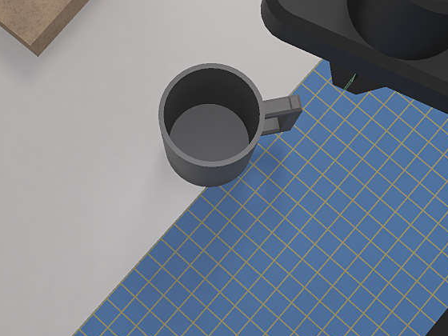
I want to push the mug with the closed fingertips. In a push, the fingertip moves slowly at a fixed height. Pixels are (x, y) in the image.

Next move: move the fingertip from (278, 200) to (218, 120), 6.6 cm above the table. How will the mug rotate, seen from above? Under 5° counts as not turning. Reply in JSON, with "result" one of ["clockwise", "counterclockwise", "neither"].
{"result": "neither"}

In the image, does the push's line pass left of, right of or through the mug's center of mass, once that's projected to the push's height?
Through it
